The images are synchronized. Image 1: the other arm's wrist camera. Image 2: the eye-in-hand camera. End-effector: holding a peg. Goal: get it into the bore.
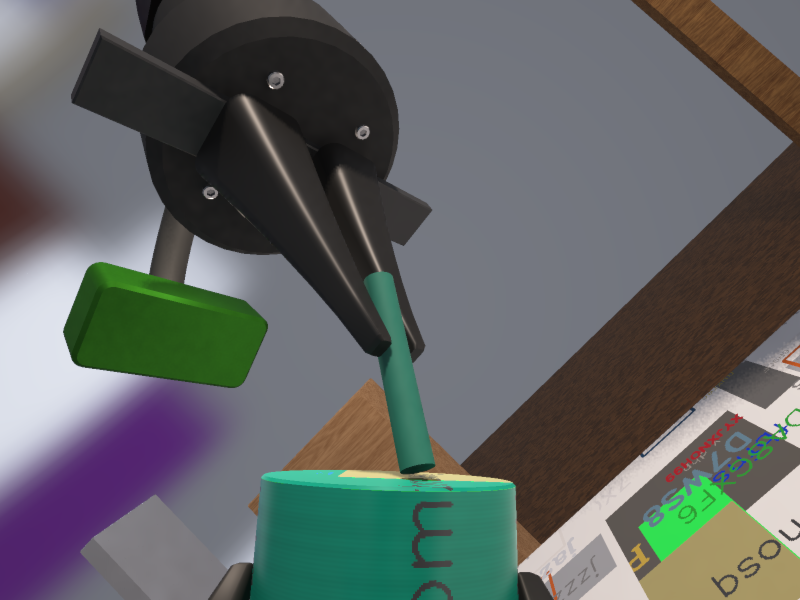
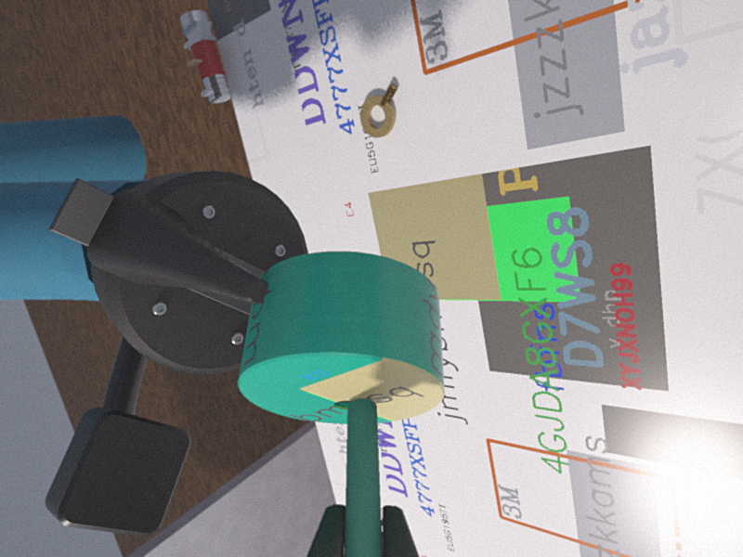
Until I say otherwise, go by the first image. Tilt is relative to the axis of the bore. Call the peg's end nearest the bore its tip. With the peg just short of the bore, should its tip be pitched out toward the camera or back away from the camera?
Back away from the camera
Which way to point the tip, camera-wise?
Away from the camera.
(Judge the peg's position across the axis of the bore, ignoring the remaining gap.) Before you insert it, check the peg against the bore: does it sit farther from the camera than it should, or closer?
Farther
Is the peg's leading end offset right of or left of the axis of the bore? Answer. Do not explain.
Left
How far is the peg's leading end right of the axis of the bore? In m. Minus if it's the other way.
-0.0006
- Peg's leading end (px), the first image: (417, 469)
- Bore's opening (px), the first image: (420, 479)
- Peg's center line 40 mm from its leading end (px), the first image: (382, 299)
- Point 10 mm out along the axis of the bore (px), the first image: (421, 425)
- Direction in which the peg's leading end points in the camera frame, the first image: [0.19, 0.85, -0.50]
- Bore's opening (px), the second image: (349, 405)
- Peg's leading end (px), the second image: (362, 407)
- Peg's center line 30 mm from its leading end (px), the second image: (363, 533)
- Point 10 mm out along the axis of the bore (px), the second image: (347, 446)
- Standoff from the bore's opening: 0.0016 m
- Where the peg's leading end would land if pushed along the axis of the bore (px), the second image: (362, 401)
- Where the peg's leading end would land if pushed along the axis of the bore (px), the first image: (417, 477)
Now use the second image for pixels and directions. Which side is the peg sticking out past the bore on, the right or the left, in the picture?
right
